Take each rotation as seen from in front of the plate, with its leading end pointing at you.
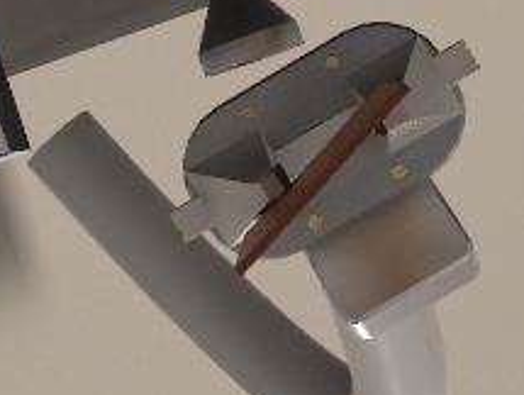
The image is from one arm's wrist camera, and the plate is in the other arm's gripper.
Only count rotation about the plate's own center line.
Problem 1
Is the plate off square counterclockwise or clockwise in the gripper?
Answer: Counterclockwise
